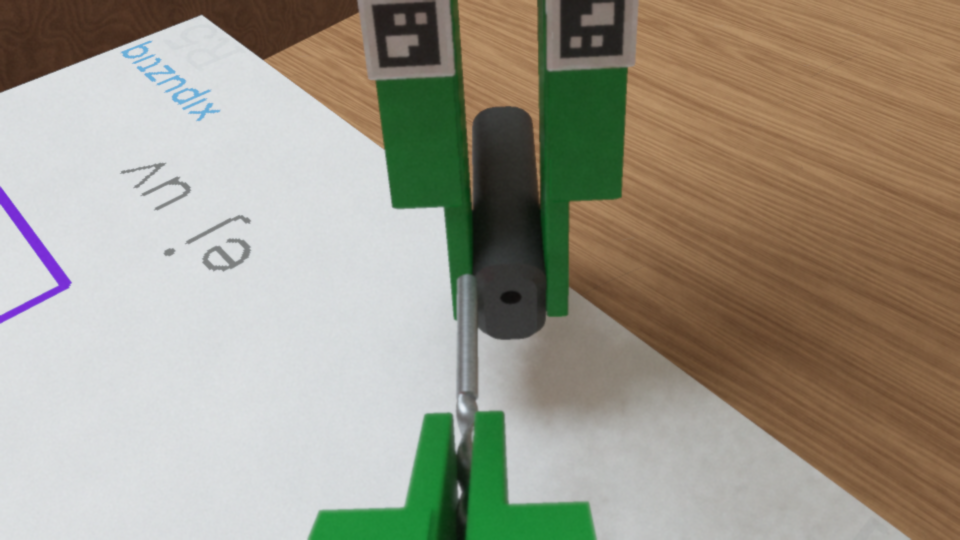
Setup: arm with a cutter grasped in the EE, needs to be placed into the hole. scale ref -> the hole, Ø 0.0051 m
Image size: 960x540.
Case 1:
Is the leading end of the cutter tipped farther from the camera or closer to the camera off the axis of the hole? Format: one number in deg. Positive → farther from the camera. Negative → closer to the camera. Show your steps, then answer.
If it were straight, the cutter would be seen about 50° from end-on
It's seen about 50° from end-on
Its tail end leans 50 - 50 = 0°
=> 0
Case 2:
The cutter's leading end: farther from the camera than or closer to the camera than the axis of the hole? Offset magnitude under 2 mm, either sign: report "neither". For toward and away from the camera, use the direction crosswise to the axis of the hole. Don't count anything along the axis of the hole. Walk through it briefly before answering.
Leading end at (467, 279), hole at (510, 297)
Gap along the axis ≈ 6.0 mm
Pushed straight in, it lands at (467, 258)
Its miss has a component of 39.5 px closer to the camera
Scale that way ≈ 2.87 px/mm
Offset = 39.5 / 2.87 = 13.8 mm
=> closer
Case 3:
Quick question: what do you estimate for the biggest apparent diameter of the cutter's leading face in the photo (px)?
16 px
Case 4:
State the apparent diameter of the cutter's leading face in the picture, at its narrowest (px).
10 px
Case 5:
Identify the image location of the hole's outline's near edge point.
(510, 290)
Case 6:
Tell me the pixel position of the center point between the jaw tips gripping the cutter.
(467, 471)
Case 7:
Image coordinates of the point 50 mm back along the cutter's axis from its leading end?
(467, 502)
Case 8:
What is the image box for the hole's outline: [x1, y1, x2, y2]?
[500, 290, 521, 304]
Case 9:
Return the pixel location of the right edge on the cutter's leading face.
(475, 279)
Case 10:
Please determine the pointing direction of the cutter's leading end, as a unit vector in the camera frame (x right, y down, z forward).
[-0.01, -0.76, 0.66]
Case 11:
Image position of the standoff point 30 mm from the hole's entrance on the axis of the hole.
(516, 410)
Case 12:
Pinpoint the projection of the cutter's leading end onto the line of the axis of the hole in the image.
(511, 317)
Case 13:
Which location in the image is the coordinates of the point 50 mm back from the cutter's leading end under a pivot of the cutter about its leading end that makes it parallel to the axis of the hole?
(467, 502)
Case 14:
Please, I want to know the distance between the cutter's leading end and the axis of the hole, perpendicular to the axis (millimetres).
16.8 mm
